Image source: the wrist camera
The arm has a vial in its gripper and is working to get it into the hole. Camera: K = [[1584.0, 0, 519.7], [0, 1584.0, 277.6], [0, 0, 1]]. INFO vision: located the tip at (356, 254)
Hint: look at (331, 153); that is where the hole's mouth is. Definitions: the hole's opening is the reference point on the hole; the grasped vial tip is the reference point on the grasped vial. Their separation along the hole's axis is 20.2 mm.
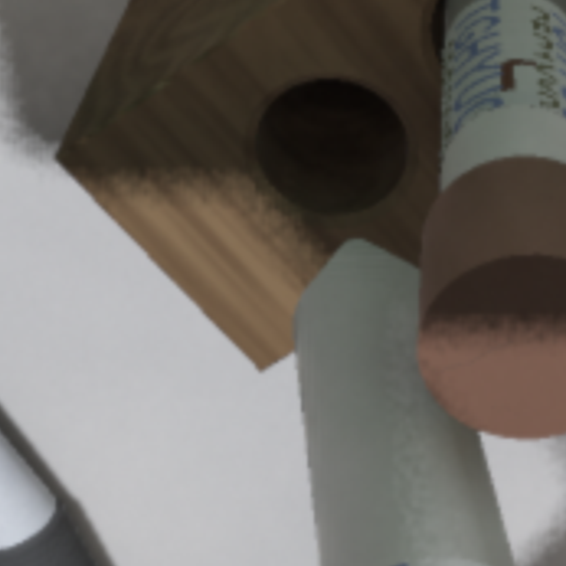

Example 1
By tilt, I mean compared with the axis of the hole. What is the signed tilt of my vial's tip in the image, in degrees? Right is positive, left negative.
-9°
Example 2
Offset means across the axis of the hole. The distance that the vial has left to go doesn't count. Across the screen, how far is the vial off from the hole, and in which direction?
3.3 mm to the right
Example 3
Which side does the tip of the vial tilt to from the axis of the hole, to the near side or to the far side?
Far side
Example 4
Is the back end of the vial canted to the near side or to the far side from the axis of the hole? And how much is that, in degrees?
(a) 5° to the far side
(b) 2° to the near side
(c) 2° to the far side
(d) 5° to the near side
b
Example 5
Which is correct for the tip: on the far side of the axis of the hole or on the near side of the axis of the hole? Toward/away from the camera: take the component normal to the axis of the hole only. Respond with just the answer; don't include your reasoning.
Near side
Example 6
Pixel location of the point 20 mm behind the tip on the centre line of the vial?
(384, 397)
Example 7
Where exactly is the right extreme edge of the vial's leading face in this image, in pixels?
(374, 255)
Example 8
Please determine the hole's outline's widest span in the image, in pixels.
155 px
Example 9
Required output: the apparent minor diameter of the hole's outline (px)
135 px
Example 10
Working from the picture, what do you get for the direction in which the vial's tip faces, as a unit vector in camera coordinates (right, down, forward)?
[-0.18, -0.51, 0.84]
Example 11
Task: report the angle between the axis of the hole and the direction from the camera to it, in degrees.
28°
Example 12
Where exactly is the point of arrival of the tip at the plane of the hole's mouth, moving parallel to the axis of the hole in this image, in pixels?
(369, 140)
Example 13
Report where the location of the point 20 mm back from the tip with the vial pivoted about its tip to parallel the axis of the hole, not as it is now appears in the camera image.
(339, 401)
